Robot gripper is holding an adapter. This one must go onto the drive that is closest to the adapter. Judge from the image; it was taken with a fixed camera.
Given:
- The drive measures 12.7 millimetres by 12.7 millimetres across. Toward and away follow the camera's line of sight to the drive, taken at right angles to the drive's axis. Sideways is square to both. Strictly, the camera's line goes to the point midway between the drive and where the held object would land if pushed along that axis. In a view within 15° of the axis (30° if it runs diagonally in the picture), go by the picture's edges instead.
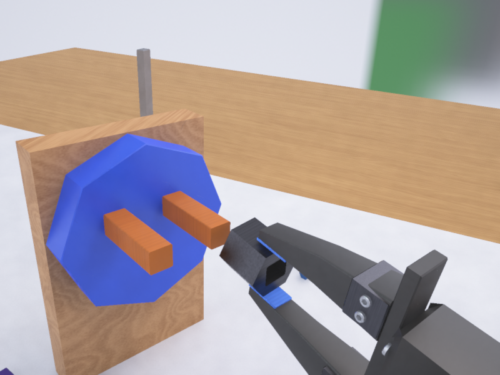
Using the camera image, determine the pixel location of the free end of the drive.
[220, 235]

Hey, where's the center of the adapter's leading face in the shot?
[242, 242]

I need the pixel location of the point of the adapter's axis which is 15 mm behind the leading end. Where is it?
[262, 259]

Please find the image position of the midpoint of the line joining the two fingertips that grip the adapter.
[261, 257]

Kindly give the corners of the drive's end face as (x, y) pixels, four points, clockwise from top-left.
[210, 228], [230, 221], [230, 242], [210, 250]

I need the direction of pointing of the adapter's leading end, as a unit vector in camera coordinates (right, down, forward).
[-0.65, -0.47, 0.60]

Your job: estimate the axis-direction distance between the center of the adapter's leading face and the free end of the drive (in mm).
11.7

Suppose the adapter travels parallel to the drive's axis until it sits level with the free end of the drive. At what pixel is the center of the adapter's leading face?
[227, 232]

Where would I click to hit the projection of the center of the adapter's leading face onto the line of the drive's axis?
[235, 245]

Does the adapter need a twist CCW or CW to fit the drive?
It needs an 8° twist CW.

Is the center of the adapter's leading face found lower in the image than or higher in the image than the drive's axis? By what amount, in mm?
3.1 mm higher

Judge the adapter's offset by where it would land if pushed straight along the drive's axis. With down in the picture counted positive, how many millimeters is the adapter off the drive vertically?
-3.1 mm

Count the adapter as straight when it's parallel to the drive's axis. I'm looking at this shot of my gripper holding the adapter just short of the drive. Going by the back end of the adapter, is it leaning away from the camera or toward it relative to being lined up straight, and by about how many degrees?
Away from the camera, 6°

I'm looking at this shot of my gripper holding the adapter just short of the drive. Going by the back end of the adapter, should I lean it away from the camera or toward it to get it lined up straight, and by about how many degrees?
Toward the camera, 6°

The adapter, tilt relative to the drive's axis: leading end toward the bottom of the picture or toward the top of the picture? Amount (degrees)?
6 deg up

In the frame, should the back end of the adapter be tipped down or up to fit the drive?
up

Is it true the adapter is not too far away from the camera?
No

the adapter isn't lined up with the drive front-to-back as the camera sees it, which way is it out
back, away from the camera
